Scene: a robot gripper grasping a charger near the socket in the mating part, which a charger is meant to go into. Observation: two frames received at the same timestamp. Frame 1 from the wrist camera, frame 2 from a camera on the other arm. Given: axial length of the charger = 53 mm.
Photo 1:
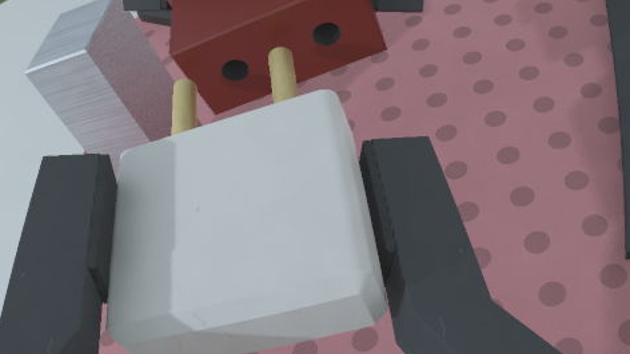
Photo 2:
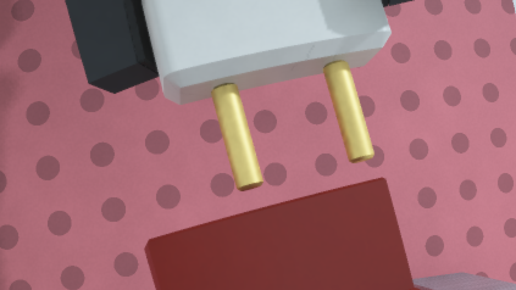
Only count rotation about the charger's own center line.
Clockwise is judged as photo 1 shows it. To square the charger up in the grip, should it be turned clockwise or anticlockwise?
Clockwise
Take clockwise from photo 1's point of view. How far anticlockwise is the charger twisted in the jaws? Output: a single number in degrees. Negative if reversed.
+20
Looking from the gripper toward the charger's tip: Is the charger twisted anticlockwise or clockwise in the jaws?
Anticlockwise
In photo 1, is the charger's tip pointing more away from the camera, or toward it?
Away
